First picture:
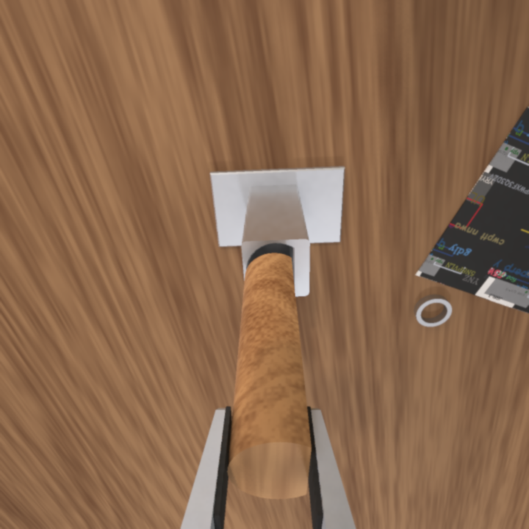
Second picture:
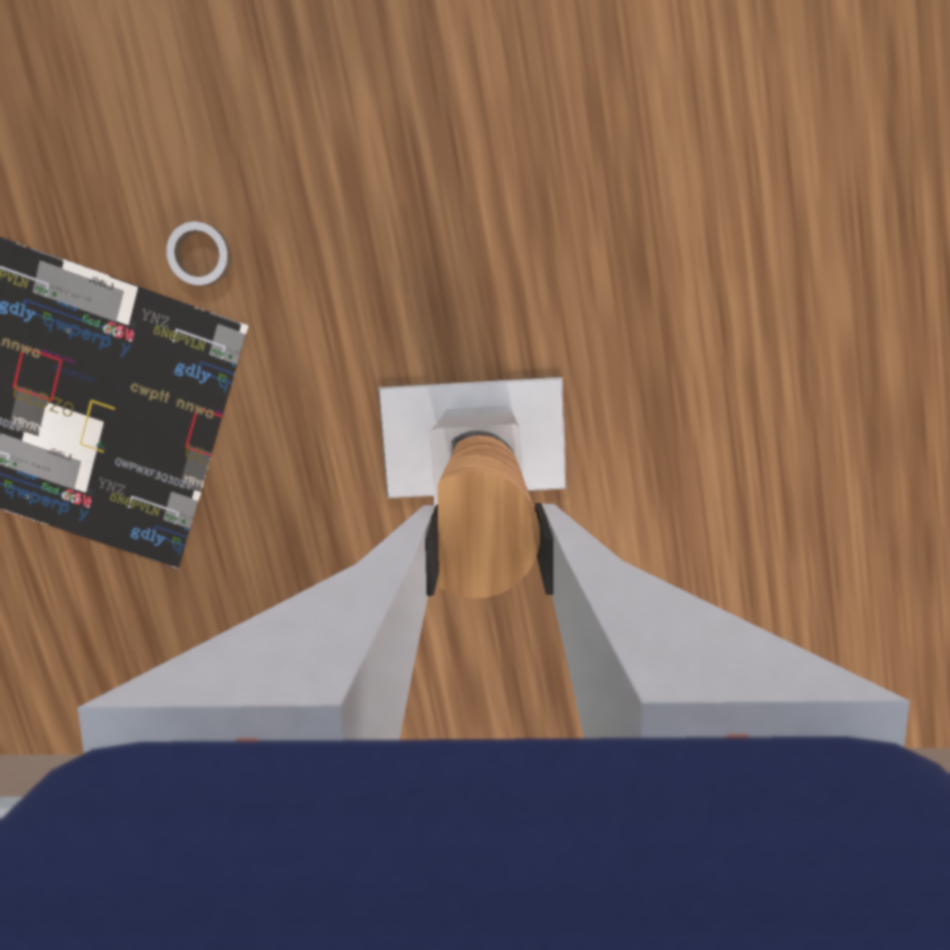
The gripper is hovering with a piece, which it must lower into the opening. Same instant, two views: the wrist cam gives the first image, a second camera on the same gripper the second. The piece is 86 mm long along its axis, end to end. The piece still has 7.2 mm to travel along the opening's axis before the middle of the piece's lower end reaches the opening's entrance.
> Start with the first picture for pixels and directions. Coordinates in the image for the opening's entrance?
(276, 269)
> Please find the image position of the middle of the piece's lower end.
(274, 278)
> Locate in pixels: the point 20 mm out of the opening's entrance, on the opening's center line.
(277, 294)
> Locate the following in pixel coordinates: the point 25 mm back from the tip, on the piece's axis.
(275, 315)
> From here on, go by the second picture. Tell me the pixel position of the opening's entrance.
(477, 471)
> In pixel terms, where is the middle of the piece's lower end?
(480, 475)
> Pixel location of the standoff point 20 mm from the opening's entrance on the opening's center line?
(476, 482)
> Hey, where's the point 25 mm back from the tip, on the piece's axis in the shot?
(479, 487)
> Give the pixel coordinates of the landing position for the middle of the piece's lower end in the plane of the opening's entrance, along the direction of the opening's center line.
(480, 471)
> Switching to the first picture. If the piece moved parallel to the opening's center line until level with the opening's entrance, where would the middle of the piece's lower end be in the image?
(273, 269)
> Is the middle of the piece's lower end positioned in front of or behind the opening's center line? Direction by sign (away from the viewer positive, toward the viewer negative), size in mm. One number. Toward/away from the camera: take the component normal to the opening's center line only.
0
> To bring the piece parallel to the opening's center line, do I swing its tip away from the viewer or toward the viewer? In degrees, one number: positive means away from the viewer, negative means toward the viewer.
2.4
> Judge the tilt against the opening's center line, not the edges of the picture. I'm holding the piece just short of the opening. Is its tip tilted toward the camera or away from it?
Toward the camera.
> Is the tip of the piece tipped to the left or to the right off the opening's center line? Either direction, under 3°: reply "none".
none
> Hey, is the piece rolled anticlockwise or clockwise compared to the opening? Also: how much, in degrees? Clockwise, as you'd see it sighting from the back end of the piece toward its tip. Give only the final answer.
2.4° clockwise
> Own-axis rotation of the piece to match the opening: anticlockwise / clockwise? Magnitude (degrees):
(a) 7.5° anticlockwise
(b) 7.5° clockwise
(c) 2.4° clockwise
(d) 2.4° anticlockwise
d
